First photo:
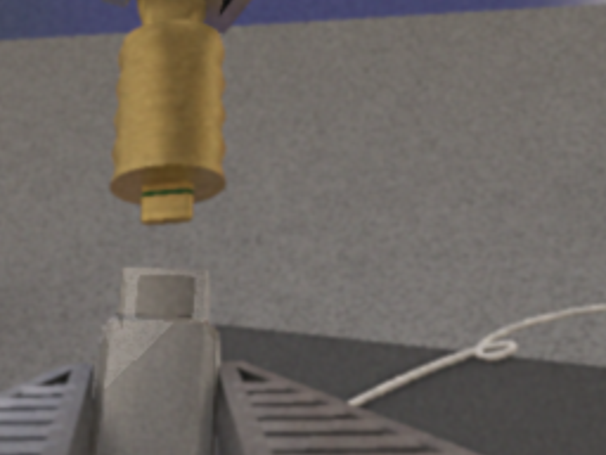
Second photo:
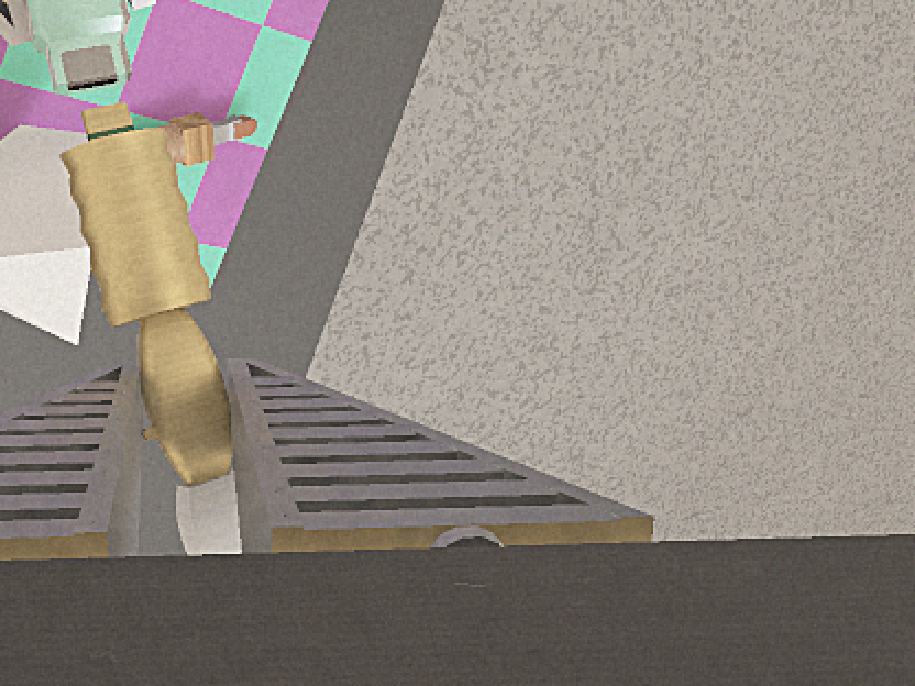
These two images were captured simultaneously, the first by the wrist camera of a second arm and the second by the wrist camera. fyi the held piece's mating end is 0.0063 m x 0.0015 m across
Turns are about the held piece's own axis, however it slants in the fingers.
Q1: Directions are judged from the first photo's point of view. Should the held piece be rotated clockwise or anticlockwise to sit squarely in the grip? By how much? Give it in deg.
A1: Clockwise, 15 deg

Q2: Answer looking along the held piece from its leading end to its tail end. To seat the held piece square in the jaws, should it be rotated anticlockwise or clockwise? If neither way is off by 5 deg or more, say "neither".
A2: Clockwise

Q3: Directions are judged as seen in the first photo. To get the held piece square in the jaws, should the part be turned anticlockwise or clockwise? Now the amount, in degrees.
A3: Clockwise, 15 deg

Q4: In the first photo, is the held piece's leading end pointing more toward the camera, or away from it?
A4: Toward
